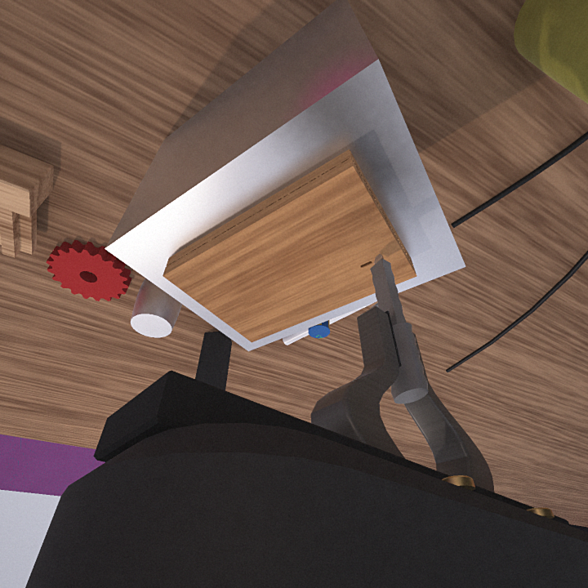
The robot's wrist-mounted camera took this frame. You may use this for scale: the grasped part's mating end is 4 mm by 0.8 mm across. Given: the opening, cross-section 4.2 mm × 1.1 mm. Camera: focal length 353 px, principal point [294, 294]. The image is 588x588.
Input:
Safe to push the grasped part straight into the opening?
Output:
No. Twist the grasped part 23° clockwise, as seen from its back end. Move the grasped part 4.5 mm to the left and 3.1 mm away from the viewer. Then push it straight in.
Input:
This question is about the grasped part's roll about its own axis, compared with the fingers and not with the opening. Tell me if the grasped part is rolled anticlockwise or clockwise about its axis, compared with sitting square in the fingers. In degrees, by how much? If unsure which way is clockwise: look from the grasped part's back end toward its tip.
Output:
Hard to tell from this view: somewhere between 16° clockwise and 15° anticlockwise. A closer look or another angle would help.
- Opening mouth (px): [366, 264]
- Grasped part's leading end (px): [377, 255]
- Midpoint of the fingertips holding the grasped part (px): [385, 321]
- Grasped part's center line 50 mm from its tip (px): [408, 387]
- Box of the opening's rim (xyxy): [360, 261, 372, 267]
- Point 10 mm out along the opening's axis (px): [370, 284]
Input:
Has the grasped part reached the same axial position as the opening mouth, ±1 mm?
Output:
Yes
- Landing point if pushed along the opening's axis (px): [377, 255]
